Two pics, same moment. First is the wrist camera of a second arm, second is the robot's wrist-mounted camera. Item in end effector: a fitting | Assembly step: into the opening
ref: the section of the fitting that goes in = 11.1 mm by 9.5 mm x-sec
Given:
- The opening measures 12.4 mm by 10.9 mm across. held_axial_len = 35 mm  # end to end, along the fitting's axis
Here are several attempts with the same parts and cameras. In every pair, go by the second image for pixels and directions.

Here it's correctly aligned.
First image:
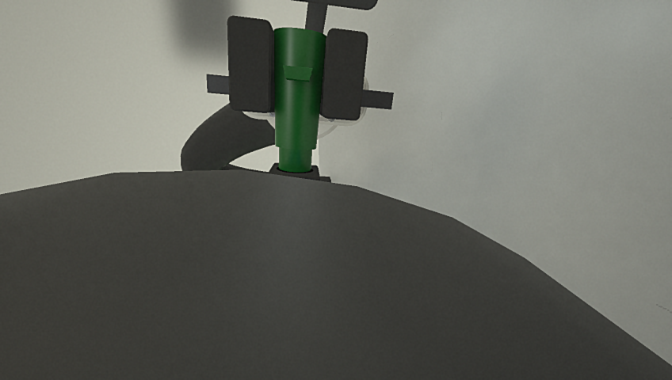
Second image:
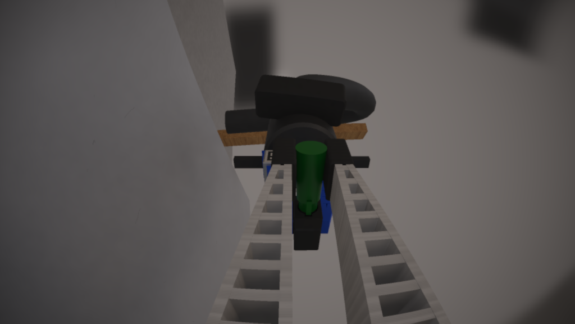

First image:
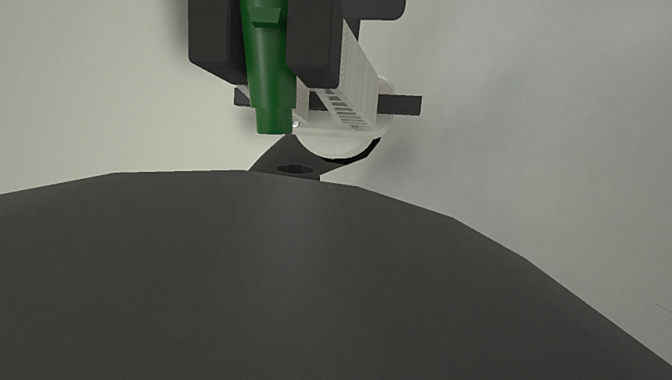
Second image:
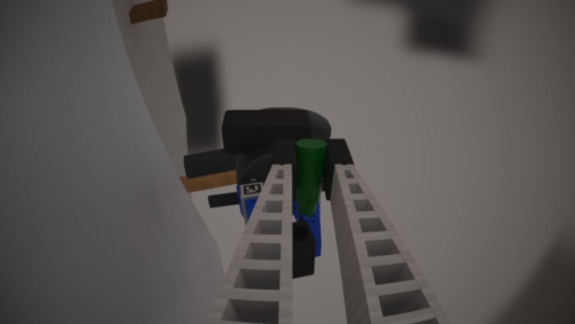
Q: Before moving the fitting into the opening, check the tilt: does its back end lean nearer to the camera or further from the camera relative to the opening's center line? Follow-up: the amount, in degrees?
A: further, 0.6 deg
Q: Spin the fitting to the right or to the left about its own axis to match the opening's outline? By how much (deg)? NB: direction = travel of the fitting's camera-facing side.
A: left, 0.1 deg
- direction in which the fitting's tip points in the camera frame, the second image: [-0.04, 0.90, 0.44]

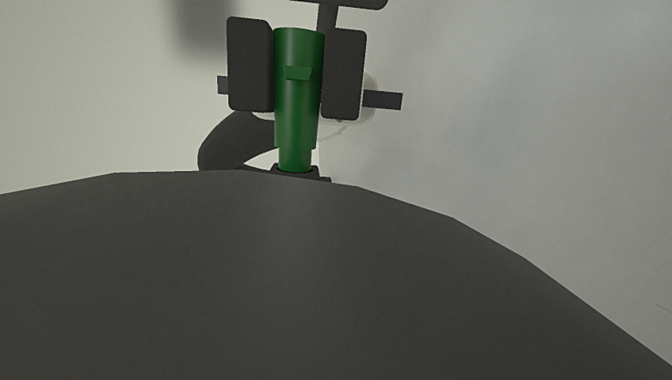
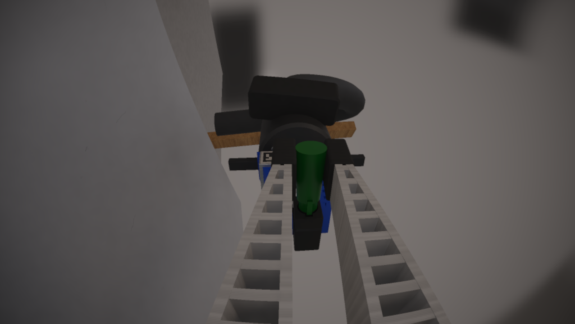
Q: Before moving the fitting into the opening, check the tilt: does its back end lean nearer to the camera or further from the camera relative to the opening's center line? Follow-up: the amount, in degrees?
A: 0.0 deg
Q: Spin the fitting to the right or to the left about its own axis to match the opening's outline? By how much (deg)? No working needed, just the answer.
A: 0.0 deg
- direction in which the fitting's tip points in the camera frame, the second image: [0.00, 0.82, 0.57]

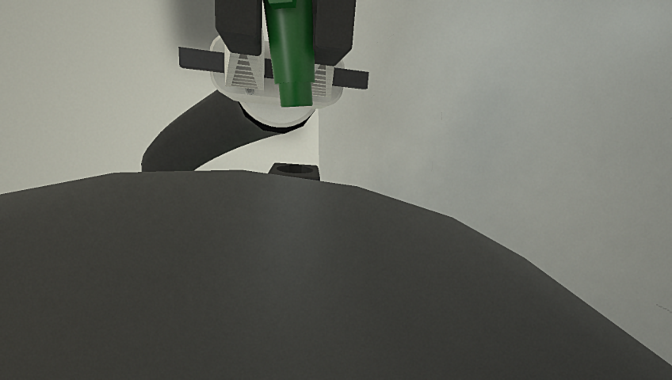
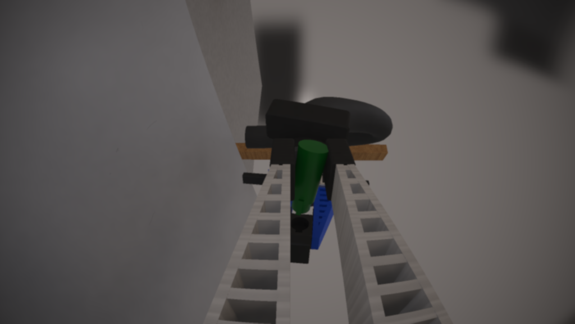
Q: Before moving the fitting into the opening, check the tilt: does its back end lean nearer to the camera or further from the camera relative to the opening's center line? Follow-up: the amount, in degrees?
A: nearer, 0.1 deg
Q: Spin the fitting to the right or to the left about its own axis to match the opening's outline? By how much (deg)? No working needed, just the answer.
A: right, 8.9 deg
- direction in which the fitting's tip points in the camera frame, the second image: [-0.14, 0.84, 0.52]

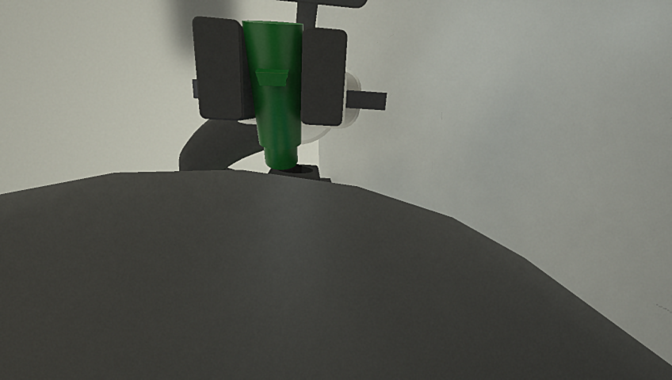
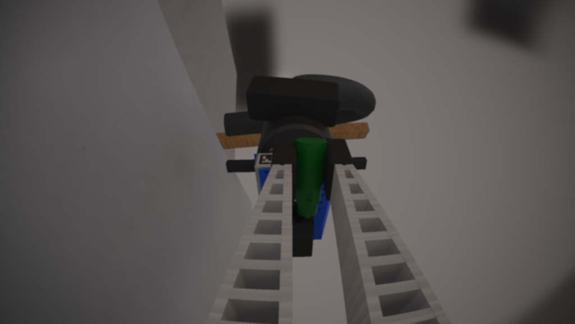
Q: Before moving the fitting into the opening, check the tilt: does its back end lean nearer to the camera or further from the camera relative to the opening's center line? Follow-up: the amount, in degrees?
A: further, 16.9 deg
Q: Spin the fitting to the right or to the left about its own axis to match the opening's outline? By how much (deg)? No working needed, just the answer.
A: left, 0.3 deg
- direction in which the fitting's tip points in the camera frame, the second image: [-0.03, 0.95, 0.31]

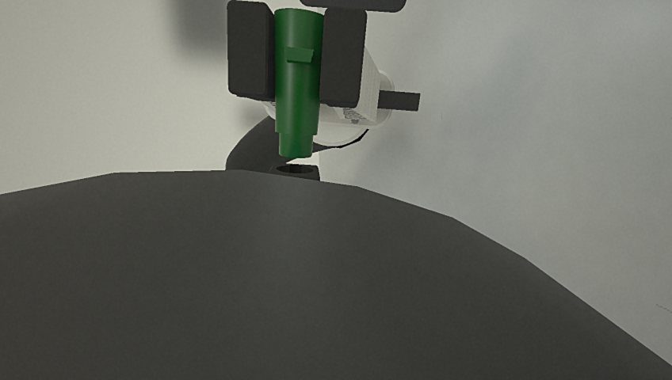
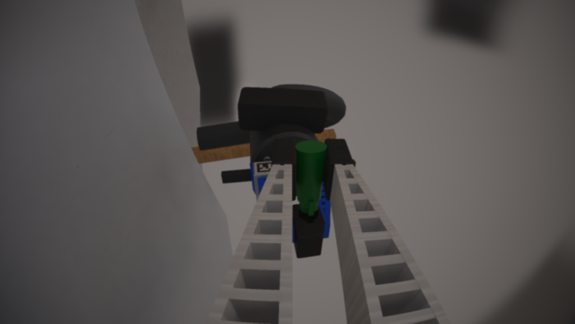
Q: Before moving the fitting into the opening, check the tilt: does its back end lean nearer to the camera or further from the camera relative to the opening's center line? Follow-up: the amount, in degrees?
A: 0.0 deg
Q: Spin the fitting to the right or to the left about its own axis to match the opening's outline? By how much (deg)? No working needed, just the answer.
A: 0.0 deg
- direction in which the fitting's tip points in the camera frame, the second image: [0.01, 0.85, 0.53]
